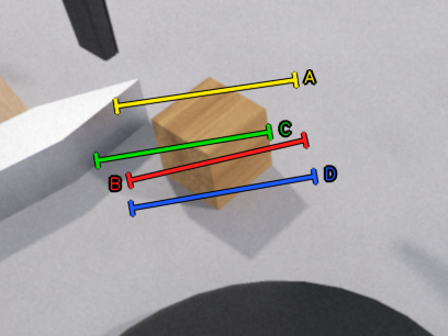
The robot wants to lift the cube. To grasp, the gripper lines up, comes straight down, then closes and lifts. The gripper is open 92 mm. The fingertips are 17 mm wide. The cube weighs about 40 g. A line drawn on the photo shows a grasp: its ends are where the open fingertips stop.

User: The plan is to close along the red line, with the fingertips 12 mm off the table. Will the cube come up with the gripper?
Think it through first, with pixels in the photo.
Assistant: Open fingertips: (129, 180) and (305, 140)
Way in: clear.
The fingers overlap it by 28 mm from their tips.
Width at the pads: 54 mm
Once gripped, the pads press on it about 10° from head-on.
Weight: about 40 g
Center of mass: (213, 142), 6 mm horizontally from the middle of where it's gripped
The pads can hold that.
Answer: Yes
